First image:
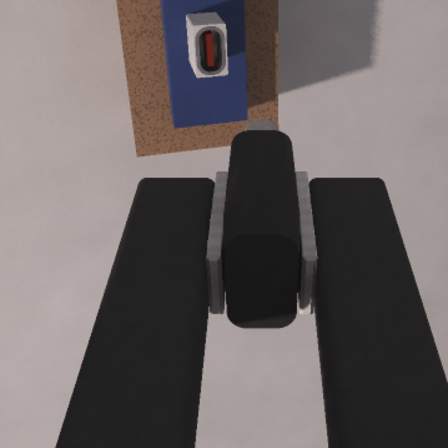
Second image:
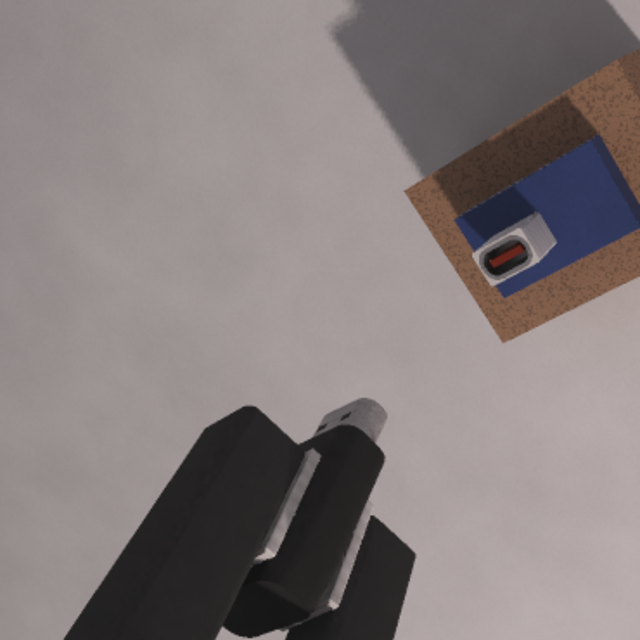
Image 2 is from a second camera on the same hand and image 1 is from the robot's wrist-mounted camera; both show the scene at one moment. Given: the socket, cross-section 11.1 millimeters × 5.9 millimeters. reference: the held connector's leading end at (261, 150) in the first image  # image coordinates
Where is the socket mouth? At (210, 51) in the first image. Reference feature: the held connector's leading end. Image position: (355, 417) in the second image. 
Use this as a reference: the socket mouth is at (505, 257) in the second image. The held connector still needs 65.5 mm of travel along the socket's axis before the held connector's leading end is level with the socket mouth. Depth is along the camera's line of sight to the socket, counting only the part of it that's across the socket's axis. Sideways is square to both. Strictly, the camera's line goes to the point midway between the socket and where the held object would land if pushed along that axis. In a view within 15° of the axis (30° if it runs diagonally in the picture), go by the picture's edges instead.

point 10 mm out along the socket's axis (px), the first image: (217, 62)
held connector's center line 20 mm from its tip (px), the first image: (261, 218)
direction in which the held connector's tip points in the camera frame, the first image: [0.00, -0.46, 0.89]
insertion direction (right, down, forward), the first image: [-0.24, -0.44, 0.86]
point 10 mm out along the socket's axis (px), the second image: (489, 272)
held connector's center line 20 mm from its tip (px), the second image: (301, 522)
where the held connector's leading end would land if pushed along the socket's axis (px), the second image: (501, 271)
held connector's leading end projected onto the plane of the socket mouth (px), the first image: (201, 41)

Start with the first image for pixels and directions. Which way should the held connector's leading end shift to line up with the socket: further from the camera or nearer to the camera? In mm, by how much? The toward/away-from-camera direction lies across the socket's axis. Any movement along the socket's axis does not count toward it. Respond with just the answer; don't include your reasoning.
3.4 mm further

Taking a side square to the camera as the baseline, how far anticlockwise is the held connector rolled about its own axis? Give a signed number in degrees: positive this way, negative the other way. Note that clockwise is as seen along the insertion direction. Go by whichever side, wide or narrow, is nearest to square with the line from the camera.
0

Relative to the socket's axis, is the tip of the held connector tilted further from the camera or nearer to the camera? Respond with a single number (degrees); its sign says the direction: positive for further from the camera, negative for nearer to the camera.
6

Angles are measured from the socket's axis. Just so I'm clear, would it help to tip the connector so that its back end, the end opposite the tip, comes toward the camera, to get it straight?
No

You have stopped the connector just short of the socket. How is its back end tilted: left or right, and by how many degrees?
Left, 12°

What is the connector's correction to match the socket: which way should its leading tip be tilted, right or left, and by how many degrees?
Left, 12 degrees
